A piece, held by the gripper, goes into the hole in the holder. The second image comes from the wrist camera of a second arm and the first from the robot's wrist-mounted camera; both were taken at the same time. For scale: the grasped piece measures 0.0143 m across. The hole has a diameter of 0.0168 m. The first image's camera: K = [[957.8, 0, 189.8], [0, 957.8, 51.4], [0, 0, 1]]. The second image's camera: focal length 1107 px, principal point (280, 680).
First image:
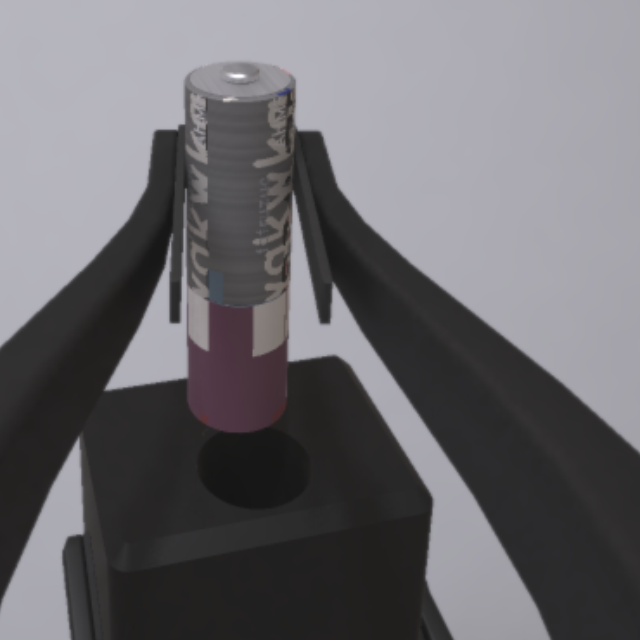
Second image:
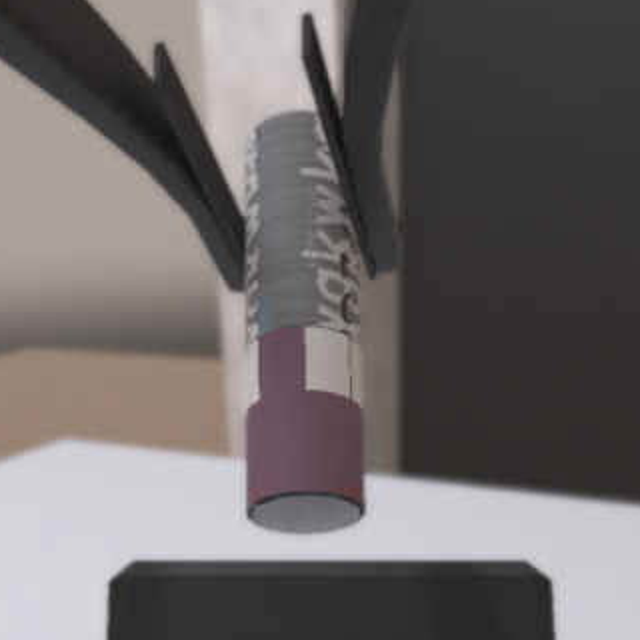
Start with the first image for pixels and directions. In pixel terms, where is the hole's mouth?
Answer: (254, 464)
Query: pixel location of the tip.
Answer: (237, 400)
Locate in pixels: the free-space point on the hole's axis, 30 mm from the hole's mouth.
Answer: (258, 287)
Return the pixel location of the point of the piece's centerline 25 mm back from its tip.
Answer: (238, 249)
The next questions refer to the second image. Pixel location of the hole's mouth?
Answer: (323, 587)
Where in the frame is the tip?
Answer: (305, 516)
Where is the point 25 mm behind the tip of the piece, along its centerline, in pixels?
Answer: (303, 324)
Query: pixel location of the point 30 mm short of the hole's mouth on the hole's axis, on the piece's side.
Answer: (321, 347)
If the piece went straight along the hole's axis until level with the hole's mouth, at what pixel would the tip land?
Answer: (306, 593)
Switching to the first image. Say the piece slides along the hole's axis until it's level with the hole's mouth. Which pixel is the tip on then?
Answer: (236, 453)
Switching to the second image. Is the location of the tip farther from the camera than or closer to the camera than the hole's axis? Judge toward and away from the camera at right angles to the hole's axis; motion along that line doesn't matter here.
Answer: Farther
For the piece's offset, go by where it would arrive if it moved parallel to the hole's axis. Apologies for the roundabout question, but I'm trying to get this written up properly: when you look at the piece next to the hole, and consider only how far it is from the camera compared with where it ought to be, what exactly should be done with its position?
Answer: Move it closer to the camera
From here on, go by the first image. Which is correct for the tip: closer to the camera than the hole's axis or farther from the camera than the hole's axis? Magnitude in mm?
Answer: 2 mm farther
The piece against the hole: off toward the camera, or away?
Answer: away
